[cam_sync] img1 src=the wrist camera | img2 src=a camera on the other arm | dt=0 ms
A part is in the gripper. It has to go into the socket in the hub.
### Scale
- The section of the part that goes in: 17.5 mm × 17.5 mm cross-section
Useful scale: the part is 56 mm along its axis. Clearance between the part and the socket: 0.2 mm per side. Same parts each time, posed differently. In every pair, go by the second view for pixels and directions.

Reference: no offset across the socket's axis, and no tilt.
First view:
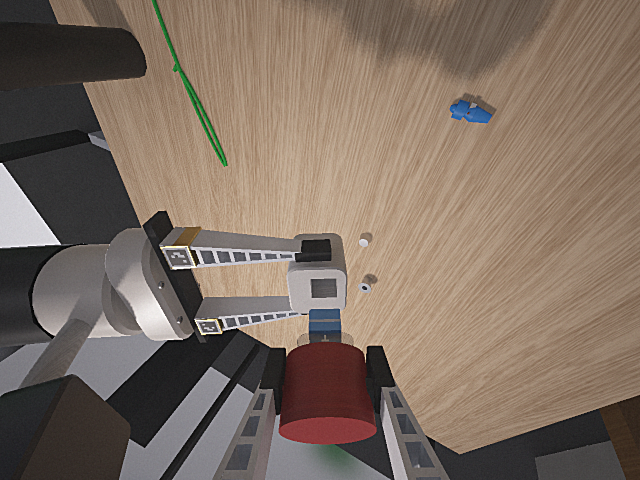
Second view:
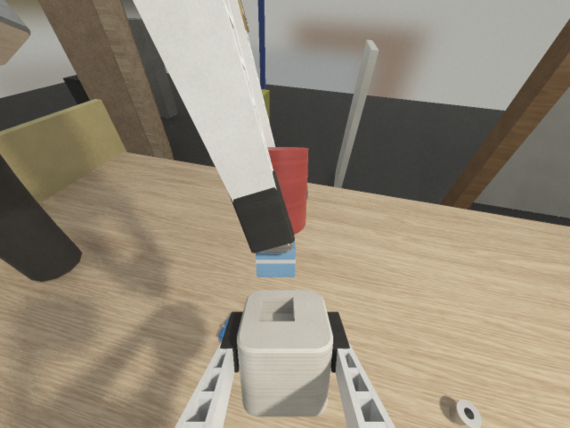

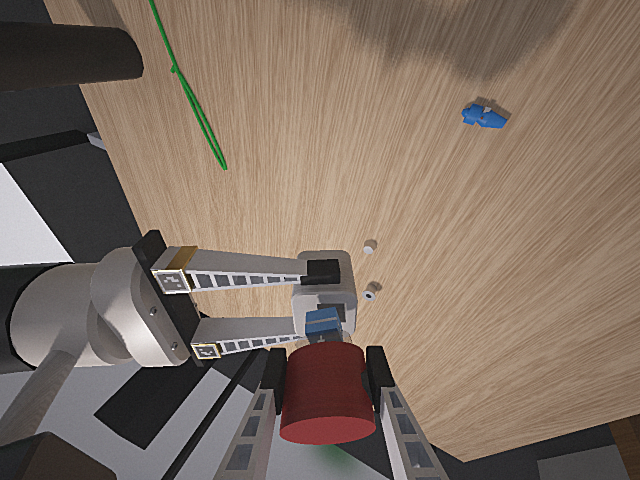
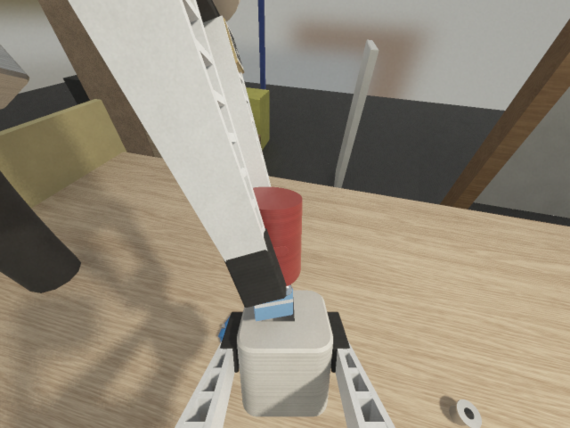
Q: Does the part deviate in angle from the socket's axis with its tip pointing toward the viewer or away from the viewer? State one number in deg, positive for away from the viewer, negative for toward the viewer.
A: 0
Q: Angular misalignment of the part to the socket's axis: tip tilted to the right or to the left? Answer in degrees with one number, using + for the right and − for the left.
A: 0
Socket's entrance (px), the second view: (277, 308)
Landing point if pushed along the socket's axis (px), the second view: (271, 315)

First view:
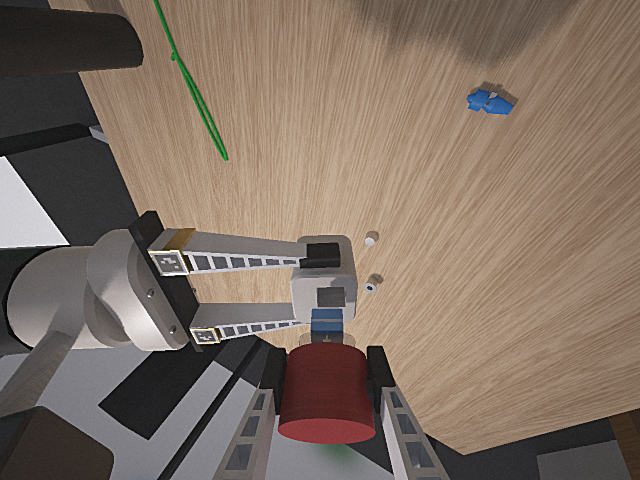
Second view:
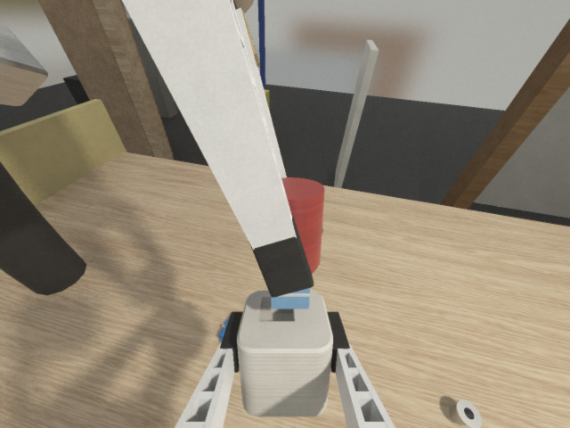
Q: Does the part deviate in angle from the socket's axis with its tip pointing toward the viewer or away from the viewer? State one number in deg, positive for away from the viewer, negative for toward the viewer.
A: 1
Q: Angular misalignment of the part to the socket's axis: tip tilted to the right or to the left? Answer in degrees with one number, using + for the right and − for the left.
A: 0
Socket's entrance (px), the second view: (277, 308)
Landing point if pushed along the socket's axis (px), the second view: (289, 312)

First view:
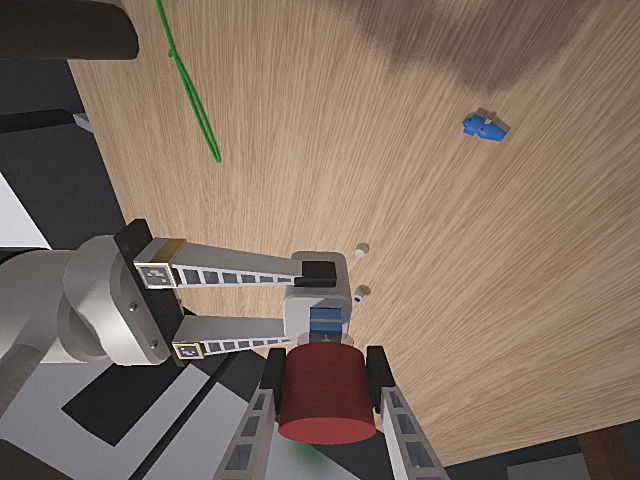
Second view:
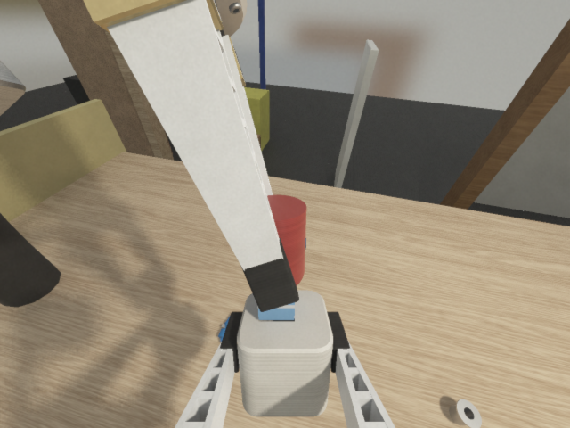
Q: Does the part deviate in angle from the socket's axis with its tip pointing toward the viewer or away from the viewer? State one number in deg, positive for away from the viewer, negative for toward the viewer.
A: 0
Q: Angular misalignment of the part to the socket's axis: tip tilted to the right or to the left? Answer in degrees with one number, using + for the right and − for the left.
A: 0
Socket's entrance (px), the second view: (277, 308)
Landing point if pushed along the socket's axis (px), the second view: (277, 308)
